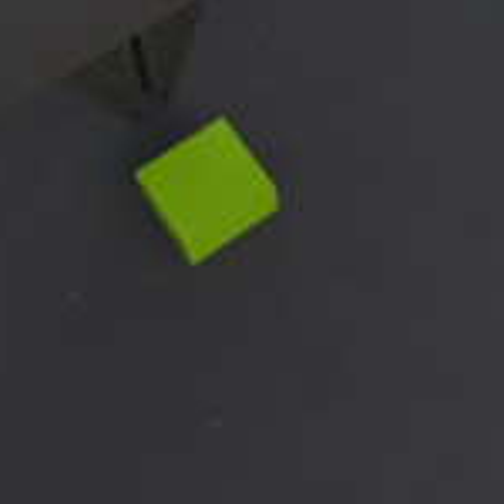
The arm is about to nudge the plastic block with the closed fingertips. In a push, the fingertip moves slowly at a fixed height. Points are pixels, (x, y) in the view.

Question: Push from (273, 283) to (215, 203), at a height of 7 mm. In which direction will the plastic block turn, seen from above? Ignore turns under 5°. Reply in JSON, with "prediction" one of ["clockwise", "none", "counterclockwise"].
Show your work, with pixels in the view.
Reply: In the view, it goes mostly up.
The center of mass is at (207, 190).
The push's line passes through the center of mass.
Pushing up, through the center of mass, slides it with almost no turn.
Answer: {"prediction": "none"}
